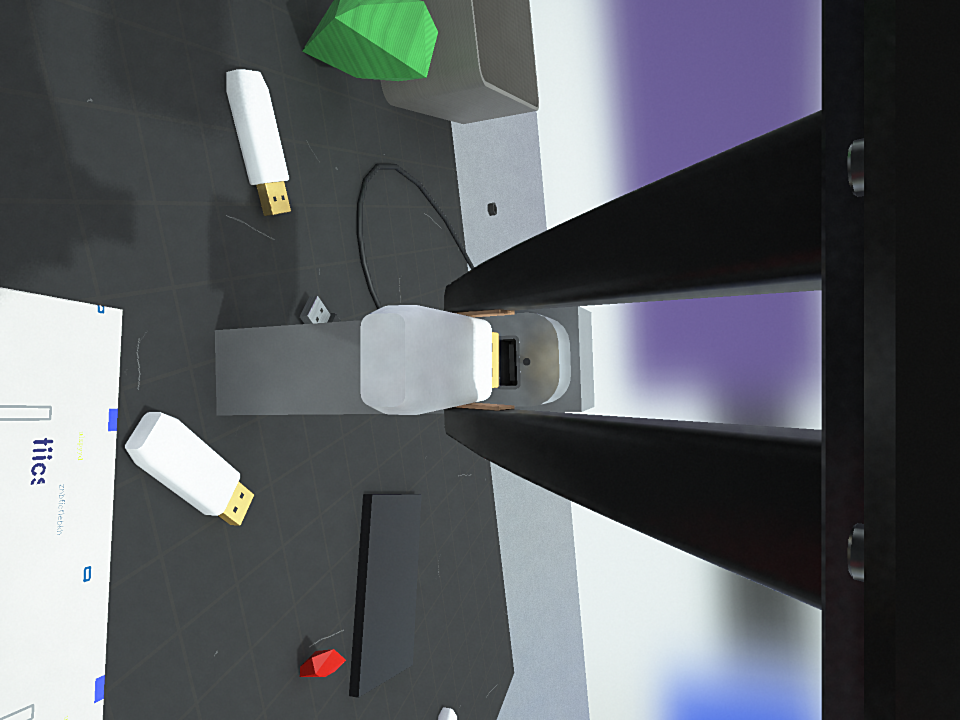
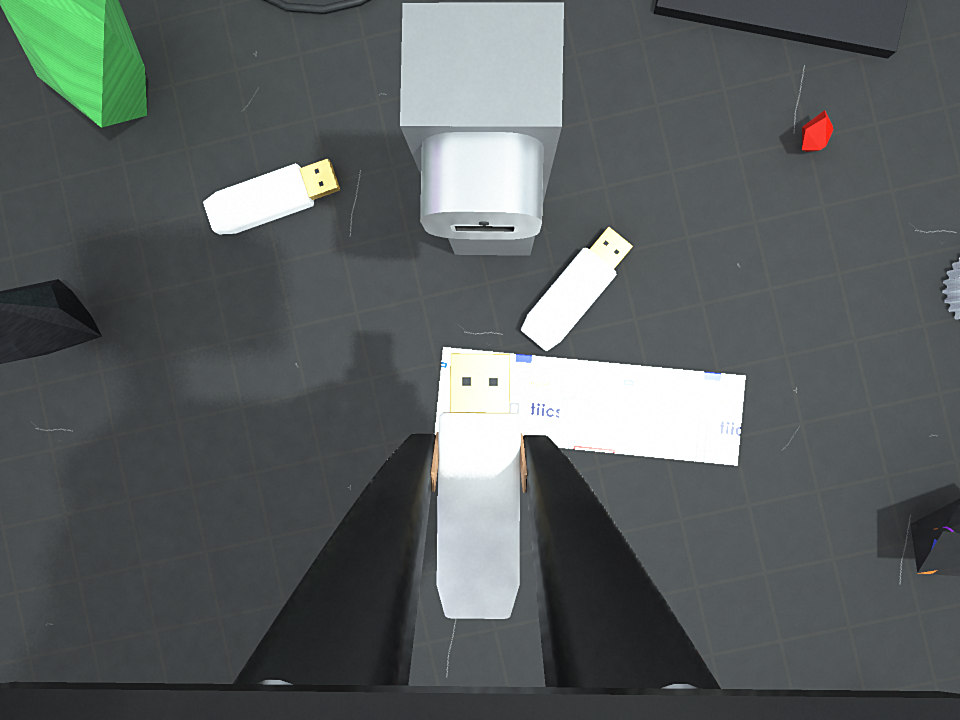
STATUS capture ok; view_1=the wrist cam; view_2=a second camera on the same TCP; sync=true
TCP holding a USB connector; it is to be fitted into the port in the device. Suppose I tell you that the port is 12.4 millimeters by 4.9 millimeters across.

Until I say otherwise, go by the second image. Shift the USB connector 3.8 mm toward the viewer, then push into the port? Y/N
No. That move goes the wrong way. Swing the USB connector's rear end 2.3 deg away from the viewer, pivoting on its leading end. Twist it 2.2 deg anticlockwise, as seen from its rear end. Shift the USB connector 3.8 mm away from the viewer. Then guide it straight in.
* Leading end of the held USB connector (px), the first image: (488, 359)
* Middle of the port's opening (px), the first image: (507, 362)
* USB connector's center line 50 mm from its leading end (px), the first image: (388, 359)
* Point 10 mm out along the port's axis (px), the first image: (495, 362)
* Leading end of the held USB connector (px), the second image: (480, 354)
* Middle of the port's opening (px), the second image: (484, 228)
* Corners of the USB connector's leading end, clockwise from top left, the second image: (450, 353), (510, 353), (509, 354), (451, 354)
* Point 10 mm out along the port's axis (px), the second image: (483, 276)
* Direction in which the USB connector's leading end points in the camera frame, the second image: [0.01, -1.00, 0.05]
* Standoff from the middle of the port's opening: 26.5 mm
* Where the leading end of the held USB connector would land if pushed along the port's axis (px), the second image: (482, 224)
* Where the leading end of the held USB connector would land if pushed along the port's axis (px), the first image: (521, 360)
